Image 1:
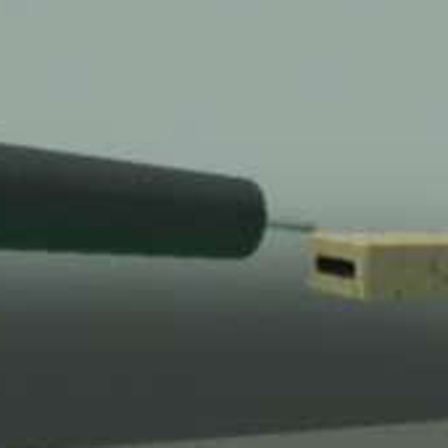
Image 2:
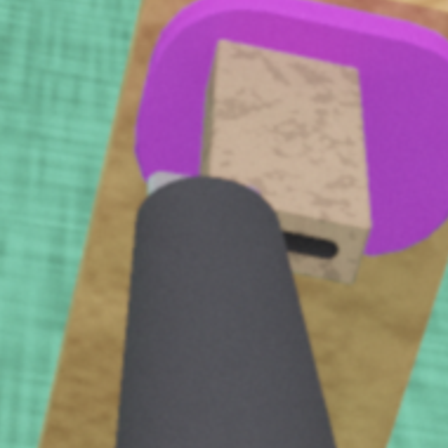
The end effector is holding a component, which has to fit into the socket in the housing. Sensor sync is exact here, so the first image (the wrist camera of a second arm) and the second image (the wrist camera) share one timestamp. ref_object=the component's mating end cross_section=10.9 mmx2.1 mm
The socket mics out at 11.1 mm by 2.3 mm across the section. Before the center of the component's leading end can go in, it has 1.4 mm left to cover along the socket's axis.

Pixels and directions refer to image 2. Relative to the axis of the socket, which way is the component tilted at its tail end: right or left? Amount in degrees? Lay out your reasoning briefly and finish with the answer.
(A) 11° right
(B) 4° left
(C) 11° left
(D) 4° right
Tip at (204, 188)
30 mm back along its center line: (218, 360)
If it were straight, that would be at (191, 385)
The difference has a component of 26.9 px right
At about 12.66 px/mm, that's 26.9 / 12.66 = 2.1 mm
Its tail end leans asin(2.1 / 30) = 4° that way, so its tip points left
Final answer: D

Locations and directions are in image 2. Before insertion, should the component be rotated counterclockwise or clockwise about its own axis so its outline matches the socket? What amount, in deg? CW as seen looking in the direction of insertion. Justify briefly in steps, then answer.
Across its tip, its midline runs from (151, 180) to (257, 196)
Matched to the socket, that would run from (152, 178) to (257, 197)
So it's rolled about 2° counterclockwise
Final answer: 2° clockwise

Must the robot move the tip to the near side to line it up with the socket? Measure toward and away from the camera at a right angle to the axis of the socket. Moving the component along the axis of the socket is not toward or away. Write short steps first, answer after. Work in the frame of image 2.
Image 2: tip at (204, 188), socket at (282, 240)
Image 1: tip at (296, 224), socket at (335, 266)
Let g be the gap along the axis, d the offset away from image 2's camera, and s the offset to the right in image 2
s ≈ -7.5 mm
In image 2 it looks -4.8 mm out along the axis: 0.54 g + 0.84 d + 0.03 s = -4.8
In image 1 it looks 4.9 mm out along the axis: 0.89 g - 0.05 d - 0.45 s = 4.9
Solving: g = 1.4 mm, d = -6.3 mm
Final answer: No

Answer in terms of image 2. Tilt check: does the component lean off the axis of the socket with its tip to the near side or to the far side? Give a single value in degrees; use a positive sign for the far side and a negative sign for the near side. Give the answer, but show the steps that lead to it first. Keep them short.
Tip at (204, 188)
30 mm back along its center line: (218, 360)
If it were straight, that would be at (191, 385)
The difference has a component of 24.2 px to the near side
At about 10.39 px/mm, that's 24.2 / 10.39 = 2.3 mm
Its tail end leans asin(2.3 / 30) = 4° that way, so its tip points to the far side
Final answer: 4
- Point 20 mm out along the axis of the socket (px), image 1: (186, 269)
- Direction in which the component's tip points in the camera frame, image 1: [0.86, 0.11, 0.50]
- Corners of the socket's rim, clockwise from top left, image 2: (229, 218), (340, 241), (334, 261), (223, 238)
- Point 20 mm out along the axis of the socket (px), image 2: (282, 367)
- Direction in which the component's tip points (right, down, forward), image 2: [-0.04, -0.35, 0.94]
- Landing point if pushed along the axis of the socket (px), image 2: (205, 180)
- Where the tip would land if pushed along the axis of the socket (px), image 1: (305, 223)
